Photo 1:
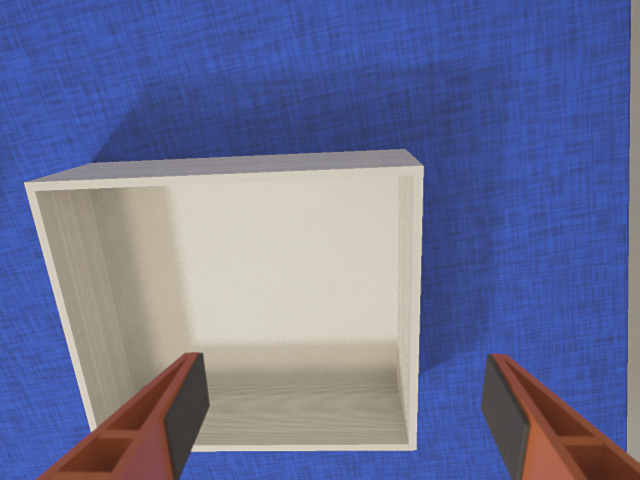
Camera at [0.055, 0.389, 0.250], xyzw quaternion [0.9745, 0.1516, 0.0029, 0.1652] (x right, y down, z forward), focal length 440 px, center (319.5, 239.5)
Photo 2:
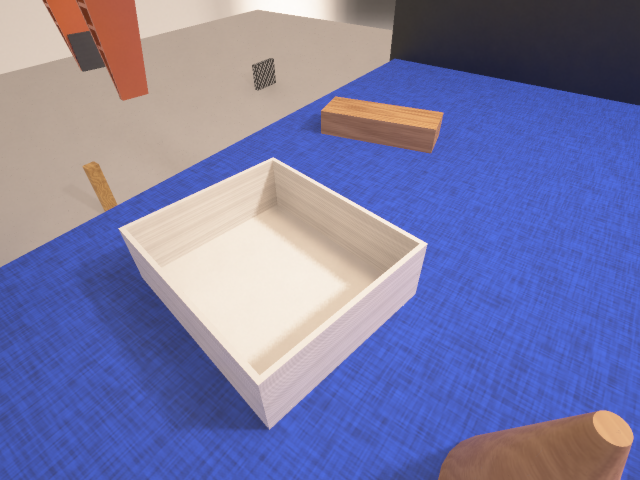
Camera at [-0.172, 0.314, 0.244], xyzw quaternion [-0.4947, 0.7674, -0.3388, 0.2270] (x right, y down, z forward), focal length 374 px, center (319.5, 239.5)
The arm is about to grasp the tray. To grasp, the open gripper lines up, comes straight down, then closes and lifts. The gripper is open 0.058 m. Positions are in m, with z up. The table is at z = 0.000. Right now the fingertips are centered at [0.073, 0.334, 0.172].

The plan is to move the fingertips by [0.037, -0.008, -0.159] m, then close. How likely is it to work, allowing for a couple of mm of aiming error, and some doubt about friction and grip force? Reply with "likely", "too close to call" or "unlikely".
likely

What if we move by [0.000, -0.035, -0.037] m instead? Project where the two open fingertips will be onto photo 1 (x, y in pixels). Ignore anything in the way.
[217, 392] and [400, 394]

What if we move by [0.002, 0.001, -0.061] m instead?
[263, 266] and [433, 265]

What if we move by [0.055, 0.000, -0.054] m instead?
[411, 325] and [589, 325]

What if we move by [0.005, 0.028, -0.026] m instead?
[281, 231] and [518, 229]

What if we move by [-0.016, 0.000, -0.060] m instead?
[213, 257] and [384, 256]

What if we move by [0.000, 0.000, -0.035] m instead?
[241, 304] and [445, 304]
